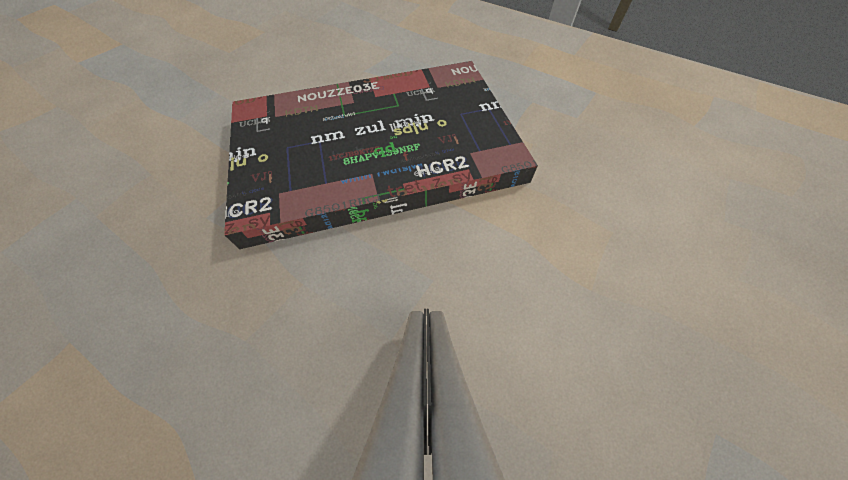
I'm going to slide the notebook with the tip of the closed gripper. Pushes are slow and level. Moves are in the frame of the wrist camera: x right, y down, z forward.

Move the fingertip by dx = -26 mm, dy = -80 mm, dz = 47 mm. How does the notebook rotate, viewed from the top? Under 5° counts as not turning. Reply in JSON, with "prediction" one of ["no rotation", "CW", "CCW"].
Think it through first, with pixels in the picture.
The push goes from (426, 325) to (372, 137).
In the picture, it goes mostly up.
The center of mass is at (374, 140).
The push's line passes through the center of mass.
Pushing up, through the center of mass, slides it with almost no turn.
Answer: {"prediction": "no rotation"}

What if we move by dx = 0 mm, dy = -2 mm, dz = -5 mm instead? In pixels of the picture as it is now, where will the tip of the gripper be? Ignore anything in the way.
(426, 323)

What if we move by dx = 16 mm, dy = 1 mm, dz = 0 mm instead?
(474, 329)

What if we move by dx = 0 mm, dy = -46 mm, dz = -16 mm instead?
(427, 184)
